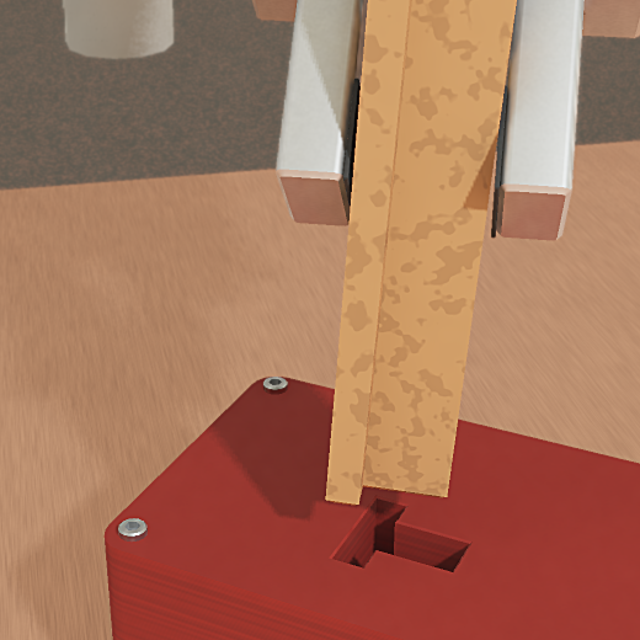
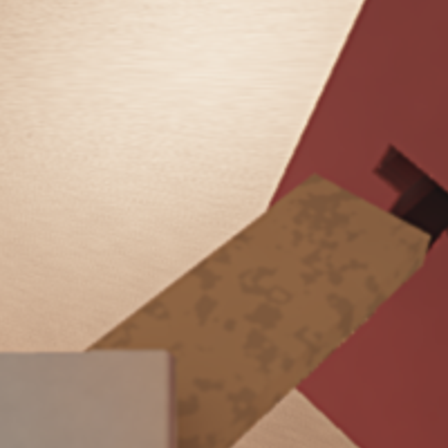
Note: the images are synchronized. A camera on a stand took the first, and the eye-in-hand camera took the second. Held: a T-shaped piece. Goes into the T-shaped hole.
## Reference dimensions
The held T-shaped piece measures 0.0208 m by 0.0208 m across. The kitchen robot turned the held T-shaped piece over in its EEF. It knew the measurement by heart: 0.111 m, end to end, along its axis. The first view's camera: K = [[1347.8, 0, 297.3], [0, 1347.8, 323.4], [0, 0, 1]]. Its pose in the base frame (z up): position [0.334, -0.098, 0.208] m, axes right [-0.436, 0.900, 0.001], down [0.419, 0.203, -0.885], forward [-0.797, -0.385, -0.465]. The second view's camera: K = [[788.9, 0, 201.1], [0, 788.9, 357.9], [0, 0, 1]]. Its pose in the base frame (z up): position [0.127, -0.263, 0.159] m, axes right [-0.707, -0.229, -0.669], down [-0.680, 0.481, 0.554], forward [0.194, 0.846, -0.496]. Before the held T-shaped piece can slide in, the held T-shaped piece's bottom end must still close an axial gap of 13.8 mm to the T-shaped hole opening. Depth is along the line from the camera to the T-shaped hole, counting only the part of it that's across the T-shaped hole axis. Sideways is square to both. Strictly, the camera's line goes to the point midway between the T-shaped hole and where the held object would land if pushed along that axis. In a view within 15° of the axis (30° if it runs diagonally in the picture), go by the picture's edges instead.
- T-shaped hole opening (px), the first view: (407, 540)
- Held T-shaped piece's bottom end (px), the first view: (390, 479)
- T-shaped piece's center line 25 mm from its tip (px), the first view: (403, 361)
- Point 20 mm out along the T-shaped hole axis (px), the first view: (411, 450)
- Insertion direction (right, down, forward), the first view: [0.00, 0.89, 0.47]
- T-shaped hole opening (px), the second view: (410, 228)
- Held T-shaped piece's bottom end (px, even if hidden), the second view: (365, 250)
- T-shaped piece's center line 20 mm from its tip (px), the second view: (284, 321)
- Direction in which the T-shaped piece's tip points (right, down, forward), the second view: [0.69, -0.58, 0.44]
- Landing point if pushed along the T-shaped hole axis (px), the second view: (411, 210)
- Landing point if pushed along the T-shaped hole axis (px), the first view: (388, 541)

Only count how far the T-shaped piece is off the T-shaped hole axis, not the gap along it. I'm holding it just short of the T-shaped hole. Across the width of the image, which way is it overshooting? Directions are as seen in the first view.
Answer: To the left.

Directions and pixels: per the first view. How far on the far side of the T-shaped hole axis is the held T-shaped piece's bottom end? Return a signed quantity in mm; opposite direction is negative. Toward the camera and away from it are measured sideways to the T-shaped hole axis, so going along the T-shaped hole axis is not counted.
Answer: -0.4

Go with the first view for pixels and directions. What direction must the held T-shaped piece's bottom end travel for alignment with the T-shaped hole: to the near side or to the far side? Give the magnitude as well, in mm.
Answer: 0.4 mm to the far side

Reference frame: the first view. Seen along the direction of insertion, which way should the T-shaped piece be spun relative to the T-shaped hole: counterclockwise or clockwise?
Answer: It should be spun clockwise.

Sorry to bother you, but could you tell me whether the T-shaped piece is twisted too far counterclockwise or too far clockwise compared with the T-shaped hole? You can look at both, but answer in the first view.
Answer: Counterclockwise

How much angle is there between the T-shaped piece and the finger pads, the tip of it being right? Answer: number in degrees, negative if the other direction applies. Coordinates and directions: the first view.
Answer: -3

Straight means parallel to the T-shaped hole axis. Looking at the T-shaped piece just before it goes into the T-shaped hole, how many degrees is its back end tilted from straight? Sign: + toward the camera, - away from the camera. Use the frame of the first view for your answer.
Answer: +2°

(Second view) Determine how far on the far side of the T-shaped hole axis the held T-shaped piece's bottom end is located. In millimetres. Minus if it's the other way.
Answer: -2.8

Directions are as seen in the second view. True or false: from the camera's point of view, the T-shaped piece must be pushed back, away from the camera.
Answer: True
